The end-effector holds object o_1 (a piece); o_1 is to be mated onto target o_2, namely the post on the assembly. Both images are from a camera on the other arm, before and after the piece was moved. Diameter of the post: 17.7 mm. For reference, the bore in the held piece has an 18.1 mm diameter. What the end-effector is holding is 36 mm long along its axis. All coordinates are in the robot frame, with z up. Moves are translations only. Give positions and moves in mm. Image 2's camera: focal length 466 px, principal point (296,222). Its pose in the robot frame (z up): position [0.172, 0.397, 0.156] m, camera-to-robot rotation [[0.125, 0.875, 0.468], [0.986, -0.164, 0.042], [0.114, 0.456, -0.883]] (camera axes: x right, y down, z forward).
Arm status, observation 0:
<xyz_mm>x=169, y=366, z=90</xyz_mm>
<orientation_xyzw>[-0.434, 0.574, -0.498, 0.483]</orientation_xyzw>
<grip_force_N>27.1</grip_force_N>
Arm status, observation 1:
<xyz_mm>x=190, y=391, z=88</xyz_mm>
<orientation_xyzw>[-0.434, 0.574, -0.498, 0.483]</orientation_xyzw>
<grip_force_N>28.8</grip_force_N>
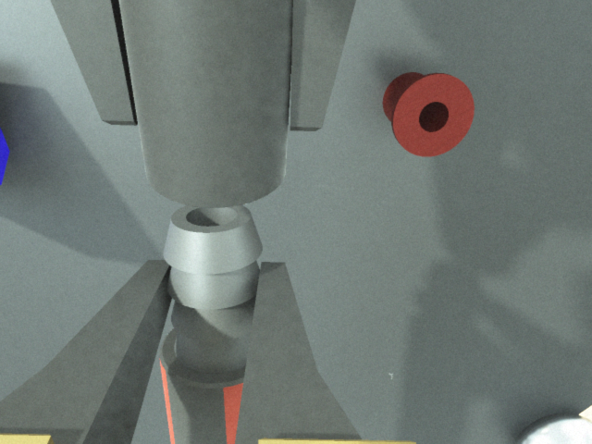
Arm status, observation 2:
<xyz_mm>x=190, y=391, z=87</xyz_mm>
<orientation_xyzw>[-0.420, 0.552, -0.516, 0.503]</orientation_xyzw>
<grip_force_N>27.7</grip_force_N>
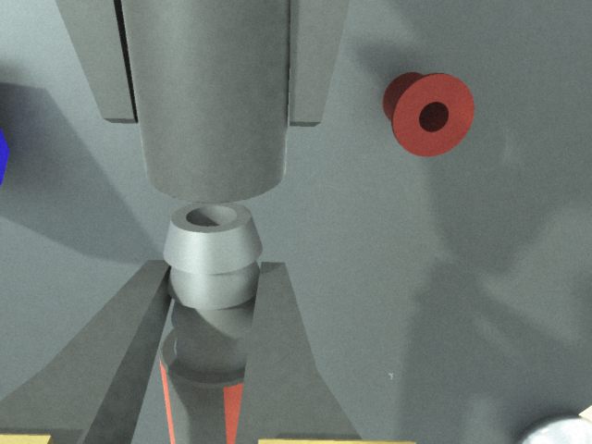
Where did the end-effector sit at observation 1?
x=190, y=391, z=88
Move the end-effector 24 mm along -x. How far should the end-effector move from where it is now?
x=-24, y=0, z=0
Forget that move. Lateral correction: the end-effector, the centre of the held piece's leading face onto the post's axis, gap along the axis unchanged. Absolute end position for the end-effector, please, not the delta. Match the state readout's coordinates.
x=190, y=389, z=82
